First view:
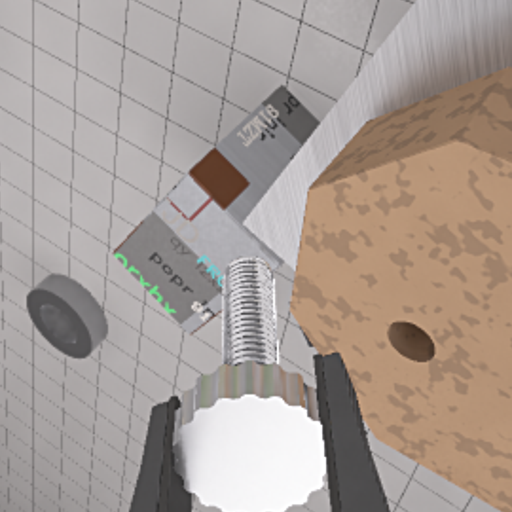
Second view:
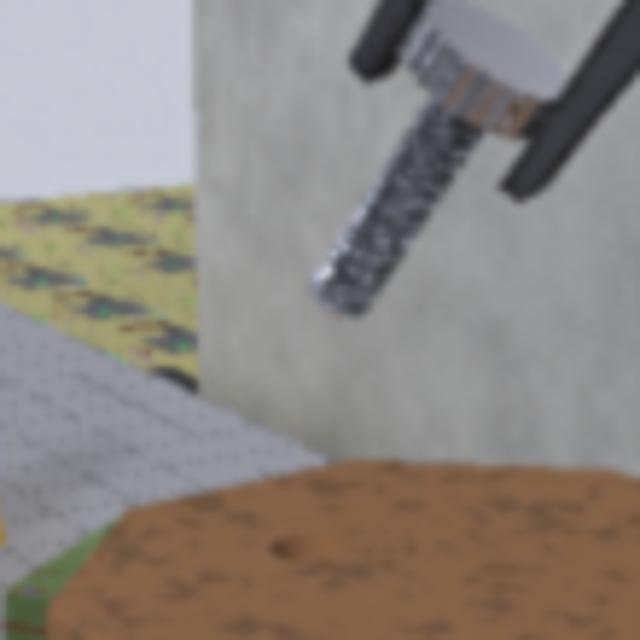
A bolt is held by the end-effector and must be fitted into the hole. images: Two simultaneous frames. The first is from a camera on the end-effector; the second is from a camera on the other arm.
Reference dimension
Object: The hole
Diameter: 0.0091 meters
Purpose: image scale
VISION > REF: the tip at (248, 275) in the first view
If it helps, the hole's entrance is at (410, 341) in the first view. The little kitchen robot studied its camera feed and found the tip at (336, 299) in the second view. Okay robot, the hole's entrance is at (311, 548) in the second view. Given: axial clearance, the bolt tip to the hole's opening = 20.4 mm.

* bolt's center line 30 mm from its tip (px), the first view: (251, 413)
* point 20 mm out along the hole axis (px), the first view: (361, 424)
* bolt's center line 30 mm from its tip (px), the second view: (465, 99)
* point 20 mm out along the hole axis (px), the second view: (310, 367)
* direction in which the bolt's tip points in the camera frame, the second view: [-0.51, 0.74, 0.44]
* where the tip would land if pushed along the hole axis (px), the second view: (337, 464)
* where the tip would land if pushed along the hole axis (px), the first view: (310, 203)

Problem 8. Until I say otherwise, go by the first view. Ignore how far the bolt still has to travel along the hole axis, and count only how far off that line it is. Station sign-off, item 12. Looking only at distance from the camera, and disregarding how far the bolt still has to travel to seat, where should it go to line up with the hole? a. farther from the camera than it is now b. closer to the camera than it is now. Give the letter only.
a

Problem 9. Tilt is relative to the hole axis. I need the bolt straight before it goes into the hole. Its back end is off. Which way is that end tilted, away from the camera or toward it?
Toward the camera.
